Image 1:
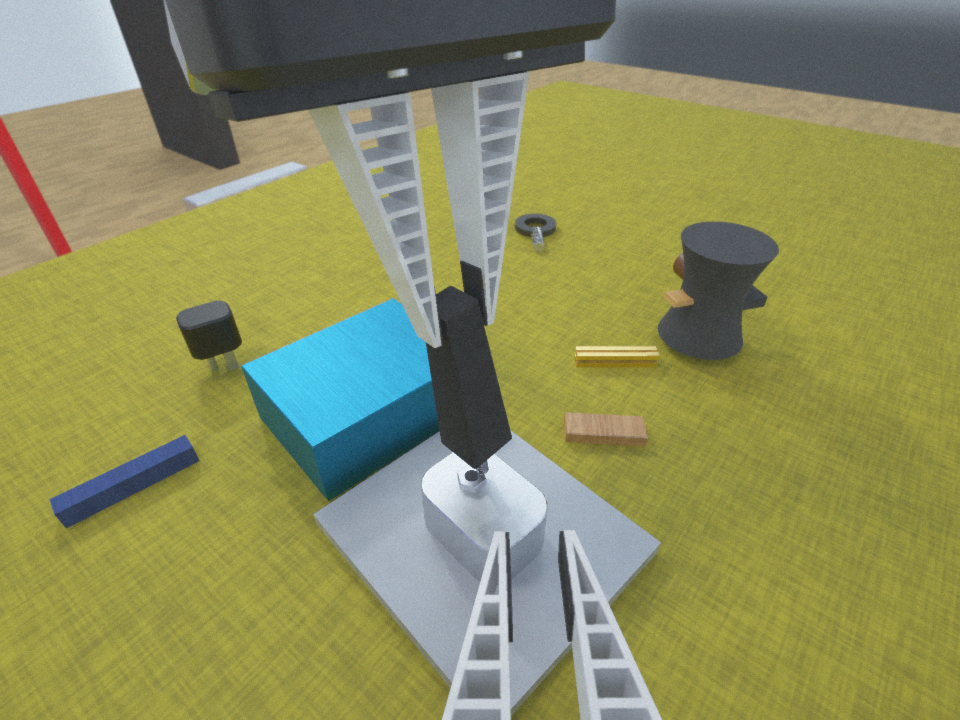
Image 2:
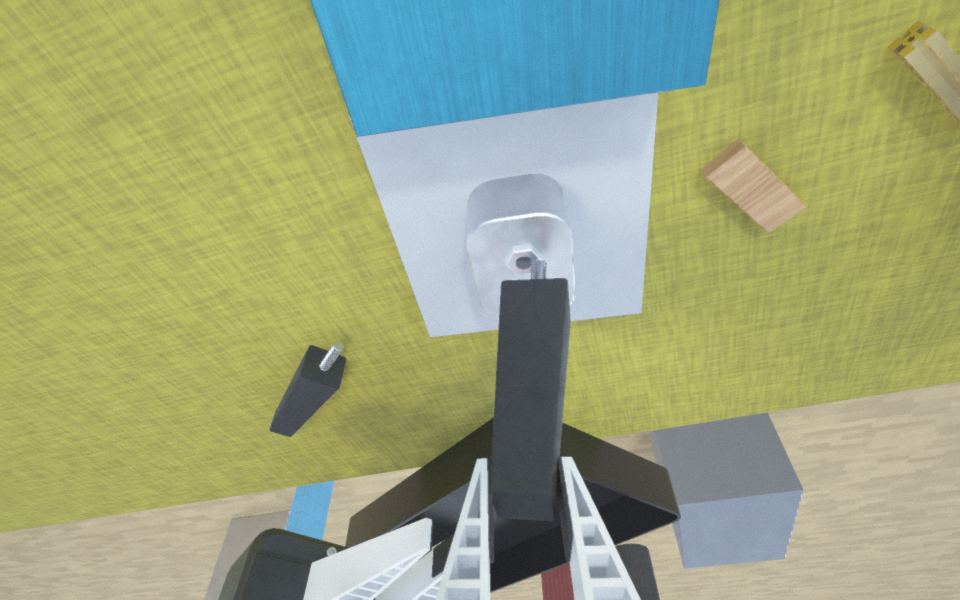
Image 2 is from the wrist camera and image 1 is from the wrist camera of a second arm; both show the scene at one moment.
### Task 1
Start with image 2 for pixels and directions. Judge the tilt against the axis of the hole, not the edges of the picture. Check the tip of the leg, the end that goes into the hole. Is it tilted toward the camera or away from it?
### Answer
Away from it

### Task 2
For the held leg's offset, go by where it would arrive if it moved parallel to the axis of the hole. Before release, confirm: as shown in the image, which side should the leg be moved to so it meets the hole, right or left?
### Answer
Left

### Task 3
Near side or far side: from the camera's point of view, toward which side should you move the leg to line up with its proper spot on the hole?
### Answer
Near side

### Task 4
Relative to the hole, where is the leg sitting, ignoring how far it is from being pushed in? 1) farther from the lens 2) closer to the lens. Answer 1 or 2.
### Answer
1

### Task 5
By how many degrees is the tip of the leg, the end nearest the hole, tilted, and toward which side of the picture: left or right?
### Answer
7° to the right

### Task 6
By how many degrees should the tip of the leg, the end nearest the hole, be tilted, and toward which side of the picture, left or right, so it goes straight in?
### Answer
7° to the left

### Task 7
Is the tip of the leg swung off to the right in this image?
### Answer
Yes.
